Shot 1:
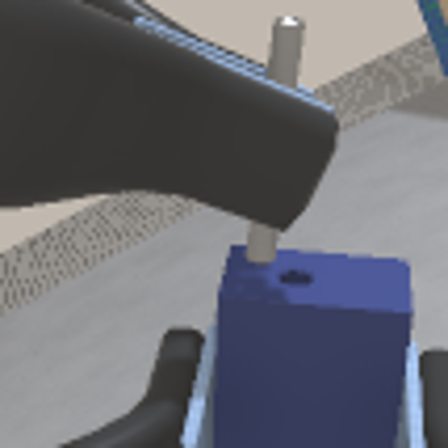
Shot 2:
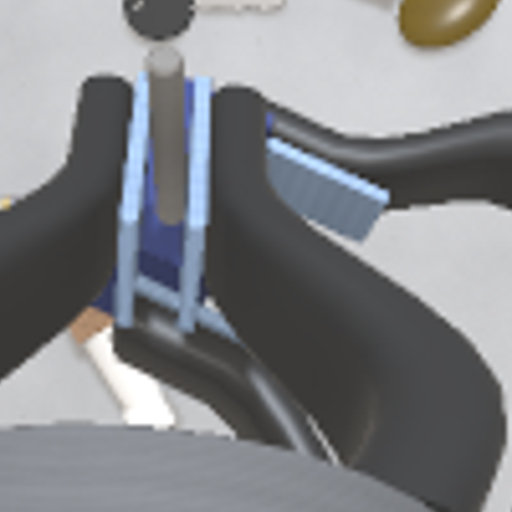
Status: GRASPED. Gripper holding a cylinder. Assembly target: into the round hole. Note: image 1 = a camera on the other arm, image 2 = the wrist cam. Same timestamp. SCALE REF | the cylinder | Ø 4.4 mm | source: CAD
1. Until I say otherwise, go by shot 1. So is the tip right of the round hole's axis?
no
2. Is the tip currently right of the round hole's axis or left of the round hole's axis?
left
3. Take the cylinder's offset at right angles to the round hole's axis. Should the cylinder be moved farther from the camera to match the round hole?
Yes
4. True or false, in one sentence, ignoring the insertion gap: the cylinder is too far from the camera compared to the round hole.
False, it is not too far from the camera.
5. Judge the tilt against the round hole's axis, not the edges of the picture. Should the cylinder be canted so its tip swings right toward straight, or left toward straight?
Right
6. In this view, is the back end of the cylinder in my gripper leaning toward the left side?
No
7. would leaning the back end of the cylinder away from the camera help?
no
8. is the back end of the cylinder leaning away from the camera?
yes
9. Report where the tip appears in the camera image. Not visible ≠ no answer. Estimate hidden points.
[260, 259]
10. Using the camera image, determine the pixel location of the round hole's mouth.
[295, 276]
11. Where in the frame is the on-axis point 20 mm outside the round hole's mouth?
[304, 152]
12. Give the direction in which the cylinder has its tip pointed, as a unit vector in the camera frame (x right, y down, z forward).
[-0.14, 0.94, 0.30]
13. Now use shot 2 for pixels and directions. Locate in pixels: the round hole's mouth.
[175, 186]
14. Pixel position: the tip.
[172, 212]
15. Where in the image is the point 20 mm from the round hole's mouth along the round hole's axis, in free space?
[181, 119]
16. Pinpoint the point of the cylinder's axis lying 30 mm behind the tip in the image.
[165, 87]
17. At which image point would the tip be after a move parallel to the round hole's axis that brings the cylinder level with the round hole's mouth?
[171, 222]
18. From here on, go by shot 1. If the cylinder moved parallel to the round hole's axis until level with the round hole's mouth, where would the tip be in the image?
[258, 280]
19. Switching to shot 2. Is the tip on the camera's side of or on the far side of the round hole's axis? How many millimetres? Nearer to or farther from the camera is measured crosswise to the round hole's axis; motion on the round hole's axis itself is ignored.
camera's side, 5.8 mm
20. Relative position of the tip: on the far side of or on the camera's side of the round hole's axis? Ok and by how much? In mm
camera's side, 5.8 mm
